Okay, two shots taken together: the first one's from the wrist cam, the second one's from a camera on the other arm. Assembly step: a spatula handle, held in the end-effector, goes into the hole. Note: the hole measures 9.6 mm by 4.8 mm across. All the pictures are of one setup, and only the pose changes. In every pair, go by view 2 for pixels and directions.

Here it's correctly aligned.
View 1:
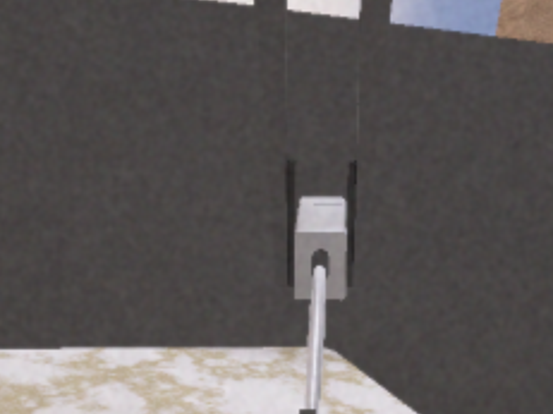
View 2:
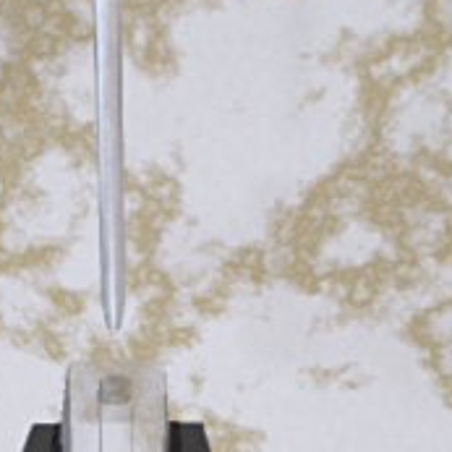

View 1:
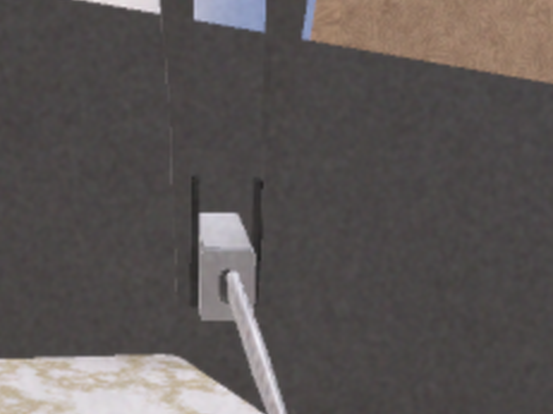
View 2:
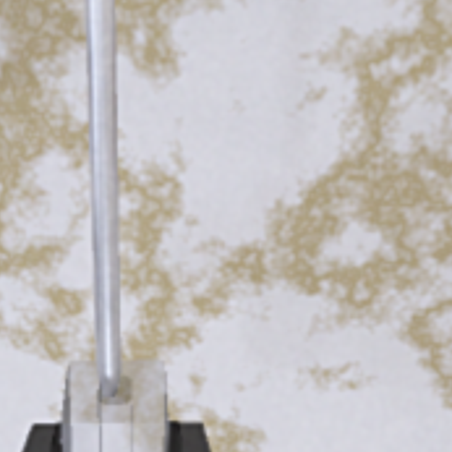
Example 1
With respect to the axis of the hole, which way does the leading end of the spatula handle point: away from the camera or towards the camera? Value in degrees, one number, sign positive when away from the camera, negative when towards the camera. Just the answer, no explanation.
1

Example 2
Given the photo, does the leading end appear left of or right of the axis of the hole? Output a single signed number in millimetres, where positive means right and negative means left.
-1.0

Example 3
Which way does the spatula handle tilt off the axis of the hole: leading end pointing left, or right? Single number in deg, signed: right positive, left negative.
0

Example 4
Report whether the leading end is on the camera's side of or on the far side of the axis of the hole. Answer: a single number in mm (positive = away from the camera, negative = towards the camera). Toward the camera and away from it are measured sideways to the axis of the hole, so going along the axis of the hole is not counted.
-1.6
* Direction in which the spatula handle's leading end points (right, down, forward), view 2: [0.01, 0.88, 0.48]

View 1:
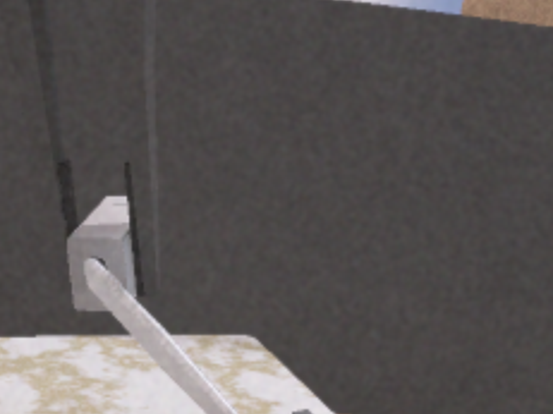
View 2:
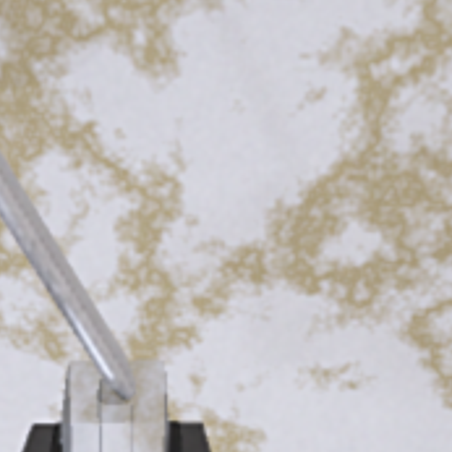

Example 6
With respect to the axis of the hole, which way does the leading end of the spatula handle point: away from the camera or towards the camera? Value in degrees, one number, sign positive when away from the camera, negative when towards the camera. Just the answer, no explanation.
-2

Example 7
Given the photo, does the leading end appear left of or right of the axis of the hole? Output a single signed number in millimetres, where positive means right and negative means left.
2.1

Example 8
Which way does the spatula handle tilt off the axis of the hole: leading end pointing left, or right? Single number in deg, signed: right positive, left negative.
29

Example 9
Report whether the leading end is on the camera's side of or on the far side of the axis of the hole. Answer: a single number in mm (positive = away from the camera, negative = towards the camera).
-1.9
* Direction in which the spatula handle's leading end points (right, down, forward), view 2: [0.49, 0.78, 0.38]

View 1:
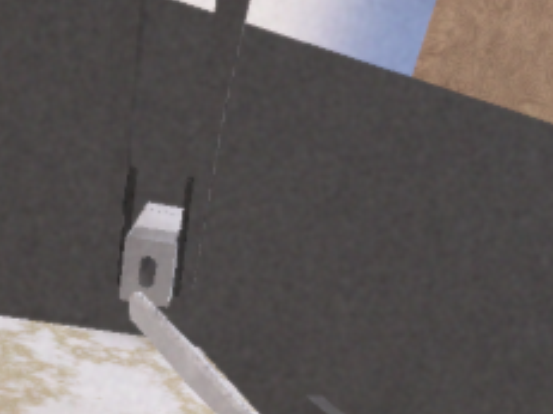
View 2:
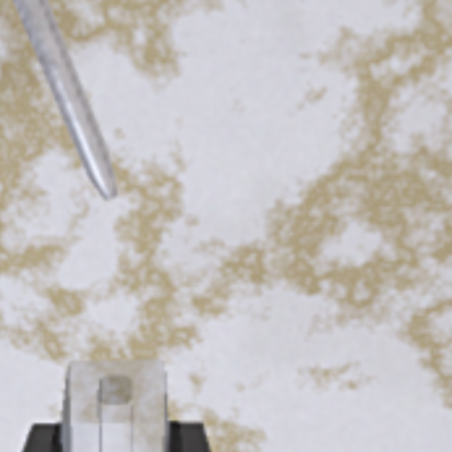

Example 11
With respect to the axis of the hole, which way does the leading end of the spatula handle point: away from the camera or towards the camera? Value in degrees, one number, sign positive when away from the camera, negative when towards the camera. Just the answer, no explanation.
6

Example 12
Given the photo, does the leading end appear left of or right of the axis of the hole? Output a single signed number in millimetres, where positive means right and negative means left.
-0.1

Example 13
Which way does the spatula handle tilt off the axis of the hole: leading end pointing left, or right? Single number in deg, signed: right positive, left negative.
20

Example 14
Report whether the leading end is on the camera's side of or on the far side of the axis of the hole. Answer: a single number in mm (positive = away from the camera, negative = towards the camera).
0.0
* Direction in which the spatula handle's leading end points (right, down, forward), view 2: [0.35, 0.77, 0.53]

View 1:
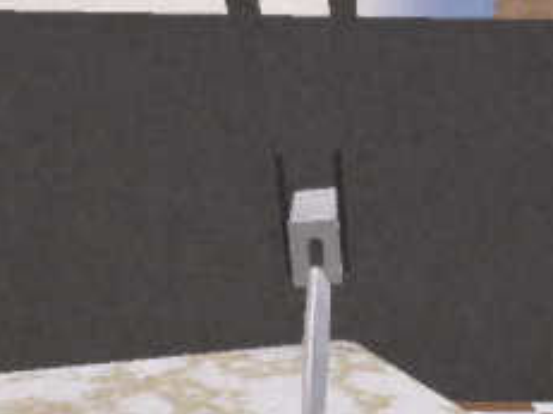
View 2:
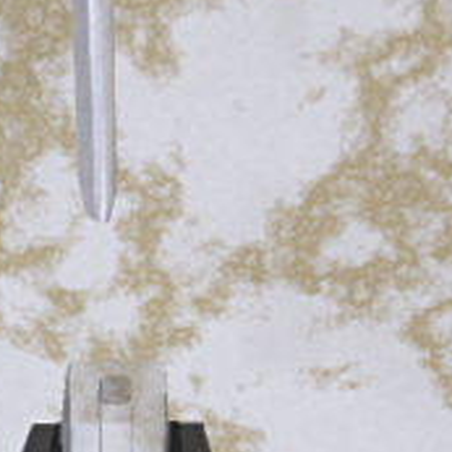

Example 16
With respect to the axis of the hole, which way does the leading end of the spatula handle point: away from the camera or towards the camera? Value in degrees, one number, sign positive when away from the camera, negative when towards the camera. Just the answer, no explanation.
0

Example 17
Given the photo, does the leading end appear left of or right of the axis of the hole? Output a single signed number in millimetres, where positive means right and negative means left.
-1.8

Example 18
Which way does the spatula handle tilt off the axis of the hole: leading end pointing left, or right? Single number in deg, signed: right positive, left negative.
0

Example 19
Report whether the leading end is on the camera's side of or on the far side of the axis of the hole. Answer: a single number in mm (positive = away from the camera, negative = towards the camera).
-0.2
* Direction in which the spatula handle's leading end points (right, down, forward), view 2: [0.01, 0.89, 0.46]

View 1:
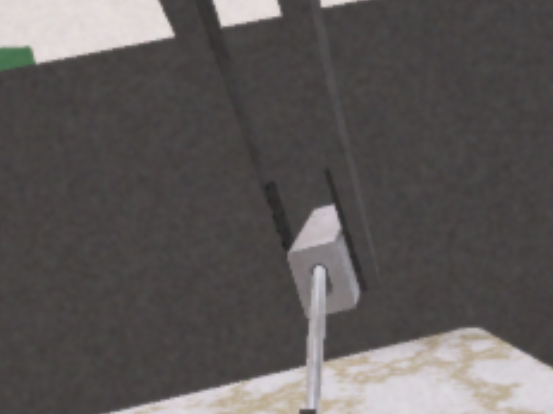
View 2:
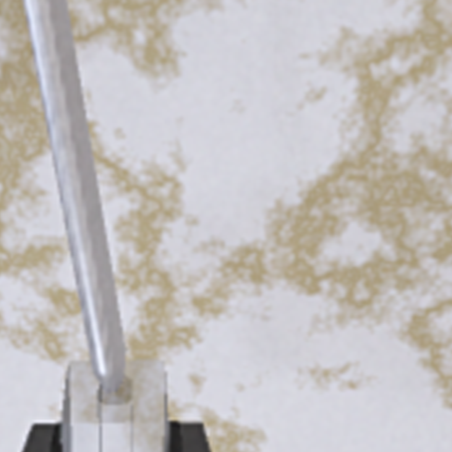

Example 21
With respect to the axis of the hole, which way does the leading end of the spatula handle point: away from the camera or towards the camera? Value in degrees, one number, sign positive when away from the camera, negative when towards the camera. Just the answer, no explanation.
0

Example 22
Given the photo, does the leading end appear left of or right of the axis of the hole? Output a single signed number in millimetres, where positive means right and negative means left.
-0.2

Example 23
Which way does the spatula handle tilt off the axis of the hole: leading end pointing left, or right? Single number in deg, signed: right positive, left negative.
8

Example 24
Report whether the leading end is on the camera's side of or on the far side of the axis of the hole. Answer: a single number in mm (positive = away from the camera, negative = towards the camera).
-1.6
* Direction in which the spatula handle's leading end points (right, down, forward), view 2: [0.15, 0.88, 0.45]
